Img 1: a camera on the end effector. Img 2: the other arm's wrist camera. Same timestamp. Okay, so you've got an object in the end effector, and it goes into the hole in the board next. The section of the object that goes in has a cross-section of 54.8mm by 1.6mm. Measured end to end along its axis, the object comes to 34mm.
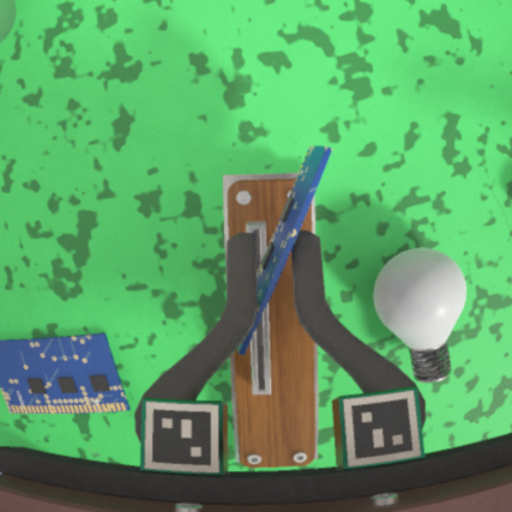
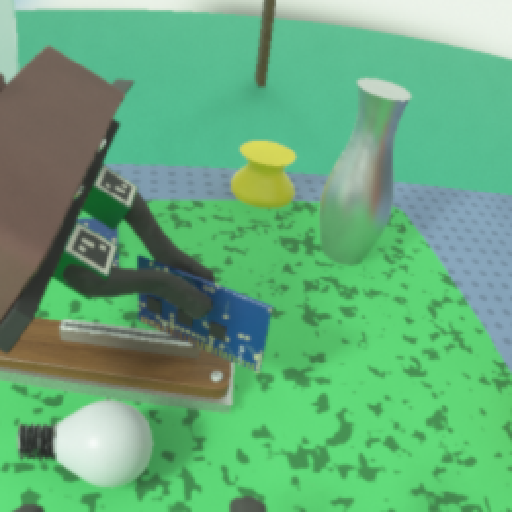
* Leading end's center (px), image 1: [277, 230]

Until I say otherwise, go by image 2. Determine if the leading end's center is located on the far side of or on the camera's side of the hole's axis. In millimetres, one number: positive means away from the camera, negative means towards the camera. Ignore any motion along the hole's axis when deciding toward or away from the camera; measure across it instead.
-8

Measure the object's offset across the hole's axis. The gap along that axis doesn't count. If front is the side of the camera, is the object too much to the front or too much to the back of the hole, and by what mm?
Too much to the front, 8 mm.

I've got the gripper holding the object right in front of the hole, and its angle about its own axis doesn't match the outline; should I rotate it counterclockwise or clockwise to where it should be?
Rotate it 24° counterclockwise.

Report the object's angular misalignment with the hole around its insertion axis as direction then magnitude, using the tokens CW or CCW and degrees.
CW 24
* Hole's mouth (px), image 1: [259, 314]
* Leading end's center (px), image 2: [197, 345]
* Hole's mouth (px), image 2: [130, 332]
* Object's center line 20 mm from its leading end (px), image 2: [200, 308]
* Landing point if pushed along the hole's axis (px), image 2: [196, 352]

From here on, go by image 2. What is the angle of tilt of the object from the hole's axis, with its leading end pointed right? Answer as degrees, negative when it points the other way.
2
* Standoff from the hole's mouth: 4 mm

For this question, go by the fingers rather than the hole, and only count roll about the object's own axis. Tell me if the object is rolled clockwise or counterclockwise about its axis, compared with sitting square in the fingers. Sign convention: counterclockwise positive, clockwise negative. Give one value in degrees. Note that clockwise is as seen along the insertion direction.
-24
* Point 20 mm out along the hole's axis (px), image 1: [258, 336]
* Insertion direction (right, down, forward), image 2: [-0.01, 0.75, 0.66]
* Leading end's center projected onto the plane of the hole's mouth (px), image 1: [276, 228]
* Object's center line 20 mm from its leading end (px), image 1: [281, 244]
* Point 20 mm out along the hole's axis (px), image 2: [131, 295]
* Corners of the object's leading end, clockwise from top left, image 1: [308, 147], [313, 149], [246, 308], [241, 306]

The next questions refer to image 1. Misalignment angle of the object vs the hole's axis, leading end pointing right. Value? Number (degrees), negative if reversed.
-1
